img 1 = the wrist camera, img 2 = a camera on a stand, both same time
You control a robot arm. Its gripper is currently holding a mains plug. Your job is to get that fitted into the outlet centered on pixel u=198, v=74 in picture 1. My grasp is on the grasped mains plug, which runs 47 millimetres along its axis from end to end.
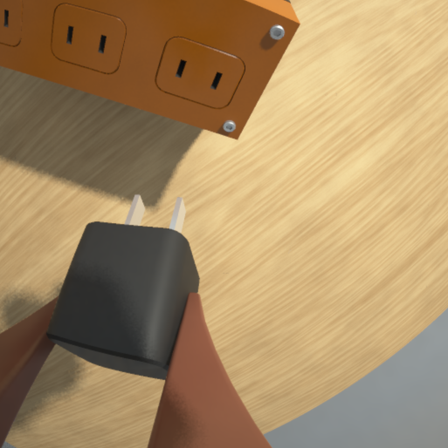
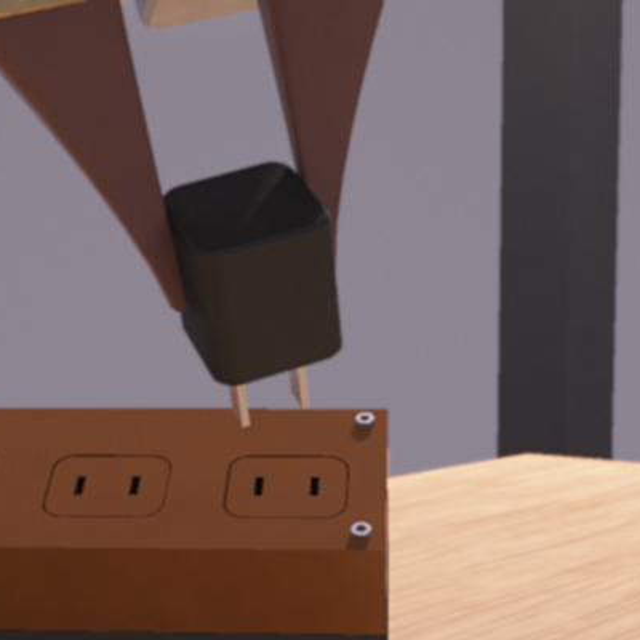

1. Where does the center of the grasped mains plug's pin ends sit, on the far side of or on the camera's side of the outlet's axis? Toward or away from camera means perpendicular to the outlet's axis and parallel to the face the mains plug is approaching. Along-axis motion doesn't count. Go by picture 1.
Far side
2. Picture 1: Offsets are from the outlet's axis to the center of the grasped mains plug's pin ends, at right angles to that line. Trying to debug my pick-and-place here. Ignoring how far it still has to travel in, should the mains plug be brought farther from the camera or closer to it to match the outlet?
Closer
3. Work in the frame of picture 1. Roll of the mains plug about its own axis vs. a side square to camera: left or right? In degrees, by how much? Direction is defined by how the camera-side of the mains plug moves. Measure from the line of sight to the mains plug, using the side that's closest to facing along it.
22.8° left
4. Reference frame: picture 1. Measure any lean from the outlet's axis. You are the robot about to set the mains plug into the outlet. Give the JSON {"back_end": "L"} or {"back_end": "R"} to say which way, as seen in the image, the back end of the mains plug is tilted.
{"back_end": "L"}
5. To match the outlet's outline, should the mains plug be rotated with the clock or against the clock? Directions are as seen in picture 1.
with
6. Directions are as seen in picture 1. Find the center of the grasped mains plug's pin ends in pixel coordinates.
[160, 202]
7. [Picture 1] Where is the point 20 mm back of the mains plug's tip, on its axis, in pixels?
[143, 262]
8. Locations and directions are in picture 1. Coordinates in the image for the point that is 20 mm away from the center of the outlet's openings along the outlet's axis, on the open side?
[189, 107]
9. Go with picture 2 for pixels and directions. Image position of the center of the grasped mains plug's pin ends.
[271, 410]
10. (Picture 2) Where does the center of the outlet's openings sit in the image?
[286, 486]
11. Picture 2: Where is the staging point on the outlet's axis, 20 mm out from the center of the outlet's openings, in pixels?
[282, 416]
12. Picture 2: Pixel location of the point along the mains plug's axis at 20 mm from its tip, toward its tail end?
[260, 327]
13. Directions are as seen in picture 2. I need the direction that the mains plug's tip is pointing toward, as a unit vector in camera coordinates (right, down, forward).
[0.10, 0.77, 0.63]
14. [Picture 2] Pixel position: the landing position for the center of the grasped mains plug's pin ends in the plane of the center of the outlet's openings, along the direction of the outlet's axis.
[279, 550]
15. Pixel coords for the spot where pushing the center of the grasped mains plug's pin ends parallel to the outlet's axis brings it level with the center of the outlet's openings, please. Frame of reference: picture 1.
[180, 122]
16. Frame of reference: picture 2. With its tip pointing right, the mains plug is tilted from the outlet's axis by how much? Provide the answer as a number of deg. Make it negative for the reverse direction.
3.3
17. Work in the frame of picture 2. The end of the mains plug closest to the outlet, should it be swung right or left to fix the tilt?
It should be swung left.
